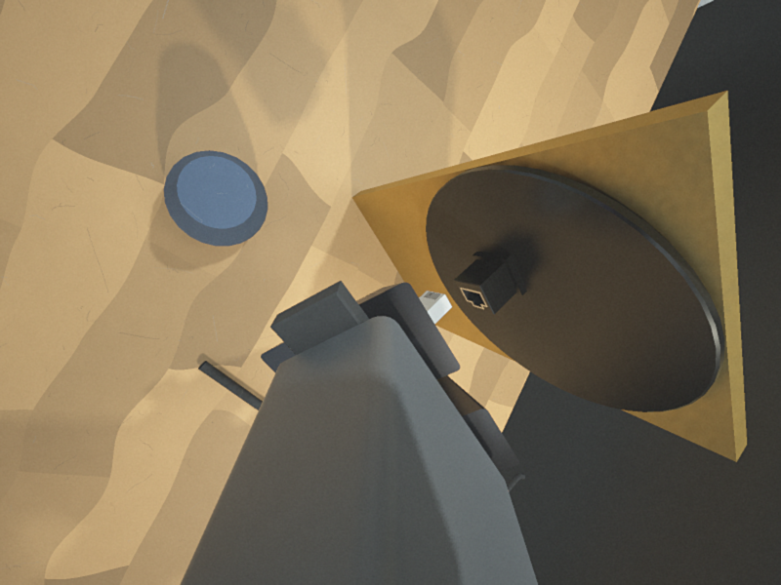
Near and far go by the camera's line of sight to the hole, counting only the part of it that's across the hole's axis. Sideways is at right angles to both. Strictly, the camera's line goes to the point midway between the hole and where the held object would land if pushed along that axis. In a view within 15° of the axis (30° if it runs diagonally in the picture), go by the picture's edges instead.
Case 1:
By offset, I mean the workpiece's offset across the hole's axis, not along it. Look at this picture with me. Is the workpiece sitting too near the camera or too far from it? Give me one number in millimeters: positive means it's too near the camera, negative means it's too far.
+10.0 mm
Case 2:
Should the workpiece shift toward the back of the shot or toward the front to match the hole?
Toward the back
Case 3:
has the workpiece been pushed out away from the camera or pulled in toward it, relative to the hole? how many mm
pulled in toward the camera, 10.0 mm
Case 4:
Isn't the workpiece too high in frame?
Yes
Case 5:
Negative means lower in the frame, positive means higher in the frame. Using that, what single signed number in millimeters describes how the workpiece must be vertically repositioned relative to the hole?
-9.5 mm
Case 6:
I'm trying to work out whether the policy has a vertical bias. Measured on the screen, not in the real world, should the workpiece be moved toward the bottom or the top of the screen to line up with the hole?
Bottom
